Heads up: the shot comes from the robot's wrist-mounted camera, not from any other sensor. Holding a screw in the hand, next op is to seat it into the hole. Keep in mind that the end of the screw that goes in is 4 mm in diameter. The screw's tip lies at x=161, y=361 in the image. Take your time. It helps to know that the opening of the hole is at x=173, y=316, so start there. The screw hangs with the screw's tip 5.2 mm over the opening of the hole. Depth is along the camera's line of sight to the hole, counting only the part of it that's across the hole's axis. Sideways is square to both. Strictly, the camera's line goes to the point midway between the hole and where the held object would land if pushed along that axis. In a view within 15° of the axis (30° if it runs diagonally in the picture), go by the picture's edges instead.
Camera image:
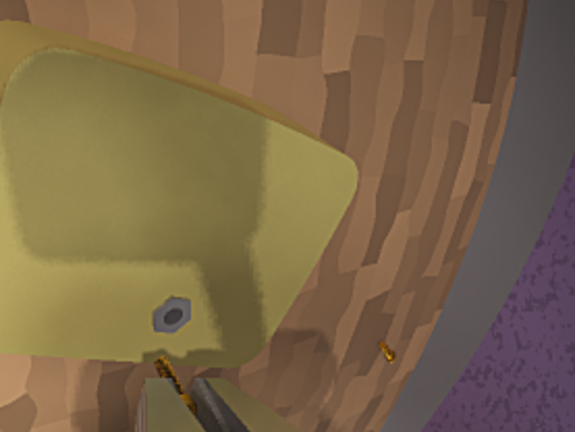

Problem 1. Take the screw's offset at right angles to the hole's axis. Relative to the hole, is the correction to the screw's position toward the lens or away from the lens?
Toward the lens
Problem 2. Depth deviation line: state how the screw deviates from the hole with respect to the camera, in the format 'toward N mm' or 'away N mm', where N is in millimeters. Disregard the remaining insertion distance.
away 6.4 mm
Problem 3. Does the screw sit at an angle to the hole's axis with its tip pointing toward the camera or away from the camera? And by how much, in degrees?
Unclear from this view: probably between 4.0 degrees away and 33.0 degrees away. A closer look or another angle would help.
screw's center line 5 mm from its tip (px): x=167, y=373
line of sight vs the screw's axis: 41.4 degrees
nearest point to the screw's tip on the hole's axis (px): x=181, y=329
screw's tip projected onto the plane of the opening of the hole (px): x=153, y=348
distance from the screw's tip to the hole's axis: 10.9 mm
